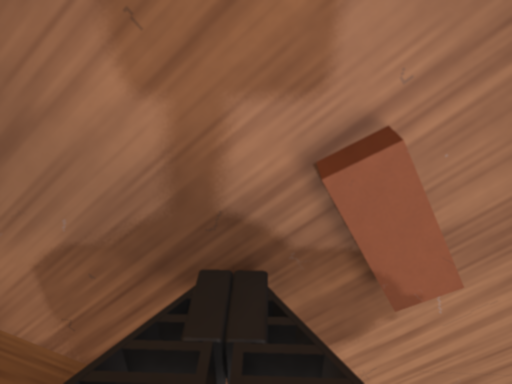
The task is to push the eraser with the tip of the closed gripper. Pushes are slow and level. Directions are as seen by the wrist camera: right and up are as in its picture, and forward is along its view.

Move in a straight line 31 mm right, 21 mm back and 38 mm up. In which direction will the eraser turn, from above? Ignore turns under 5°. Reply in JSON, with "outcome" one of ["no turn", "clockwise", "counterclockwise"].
{"outcome": "clockwise"}
